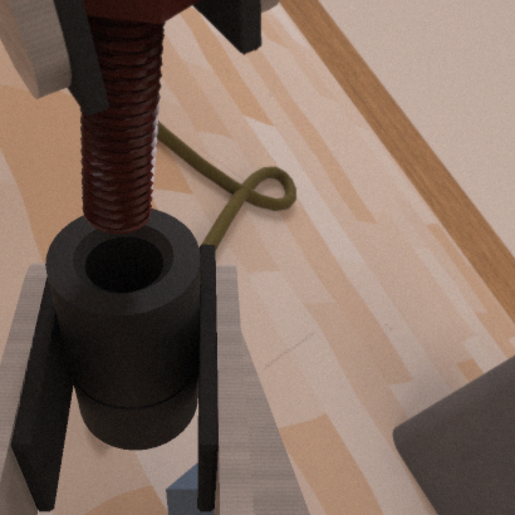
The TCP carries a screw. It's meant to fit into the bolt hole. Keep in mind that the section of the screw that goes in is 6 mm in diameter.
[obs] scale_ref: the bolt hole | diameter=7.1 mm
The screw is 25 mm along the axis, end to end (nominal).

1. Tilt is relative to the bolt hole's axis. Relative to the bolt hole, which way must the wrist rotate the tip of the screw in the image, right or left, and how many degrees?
Right, 6 degrees
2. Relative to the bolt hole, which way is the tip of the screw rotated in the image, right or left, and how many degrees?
Left, 6 degrees
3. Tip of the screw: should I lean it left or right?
Right.
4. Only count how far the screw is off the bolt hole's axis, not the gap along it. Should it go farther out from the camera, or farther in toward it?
Farther in toward the camera, 1.3 mm.
